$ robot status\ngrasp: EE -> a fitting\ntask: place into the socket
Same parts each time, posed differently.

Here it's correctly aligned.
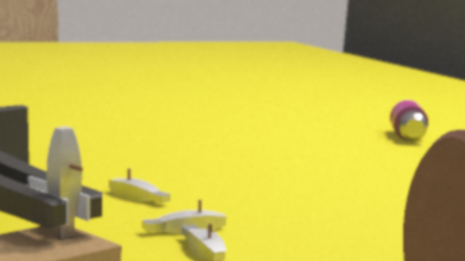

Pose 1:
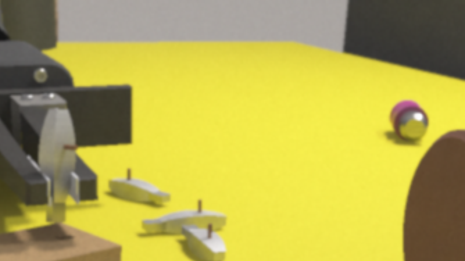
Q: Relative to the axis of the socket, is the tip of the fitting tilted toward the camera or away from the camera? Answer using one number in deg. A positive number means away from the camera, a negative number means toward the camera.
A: -8.8

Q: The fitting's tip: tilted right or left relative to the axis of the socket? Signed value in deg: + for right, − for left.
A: -2.3

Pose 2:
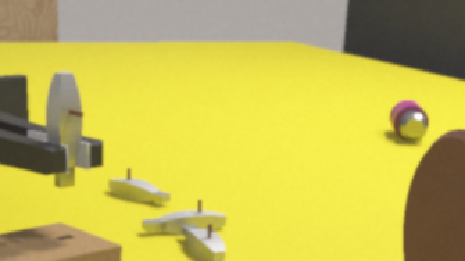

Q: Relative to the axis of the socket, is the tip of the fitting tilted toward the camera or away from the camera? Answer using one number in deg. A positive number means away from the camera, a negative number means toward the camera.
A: 0.0

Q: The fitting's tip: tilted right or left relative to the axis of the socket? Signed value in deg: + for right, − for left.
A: -0.1
